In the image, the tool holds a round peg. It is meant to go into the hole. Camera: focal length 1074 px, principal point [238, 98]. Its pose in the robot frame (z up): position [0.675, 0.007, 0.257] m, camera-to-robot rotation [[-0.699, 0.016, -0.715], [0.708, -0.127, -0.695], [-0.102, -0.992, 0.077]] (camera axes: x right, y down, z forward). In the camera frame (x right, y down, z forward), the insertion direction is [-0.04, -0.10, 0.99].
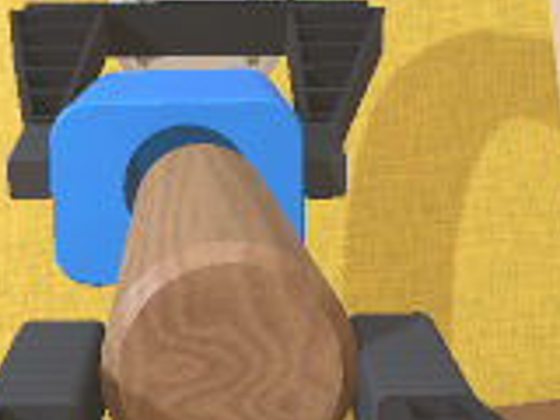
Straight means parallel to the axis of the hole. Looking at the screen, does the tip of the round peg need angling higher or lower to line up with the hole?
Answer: Higher

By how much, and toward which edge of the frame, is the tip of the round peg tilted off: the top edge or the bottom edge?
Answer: 3° toward the bottom edge

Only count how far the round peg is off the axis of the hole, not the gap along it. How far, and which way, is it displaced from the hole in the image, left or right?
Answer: 3.0 mm right

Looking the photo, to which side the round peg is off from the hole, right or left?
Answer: Right

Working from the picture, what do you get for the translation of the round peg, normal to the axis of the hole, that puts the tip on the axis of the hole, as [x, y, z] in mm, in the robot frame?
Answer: [2.2, -1.9, 0.8]

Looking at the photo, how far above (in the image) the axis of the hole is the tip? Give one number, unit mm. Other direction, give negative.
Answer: -0.5

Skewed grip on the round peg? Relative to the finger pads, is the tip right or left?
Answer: Left

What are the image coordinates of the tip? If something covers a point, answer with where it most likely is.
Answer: [201, 209]

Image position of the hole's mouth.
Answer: [187, 187]

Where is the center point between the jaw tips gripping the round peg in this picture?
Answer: [226, 358]

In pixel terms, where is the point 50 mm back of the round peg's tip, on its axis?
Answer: [211, 266]

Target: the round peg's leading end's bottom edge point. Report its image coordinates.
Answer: [202, 267]

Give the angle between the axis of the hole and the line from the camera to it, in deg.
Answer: 11°

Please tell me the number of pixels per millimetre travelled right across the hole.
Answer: 4.8

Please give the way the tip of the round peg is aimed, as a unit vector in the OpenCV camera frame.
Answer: [-0.06, -0.06, 1.00]

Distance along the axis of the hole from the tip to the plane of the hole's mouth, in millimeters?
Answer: Unclear when looking along the axis: probably 11 to 34 mm. A look from the side would settle it.

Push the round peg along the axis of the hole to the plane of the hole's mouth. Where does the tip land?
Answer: [201, 189]
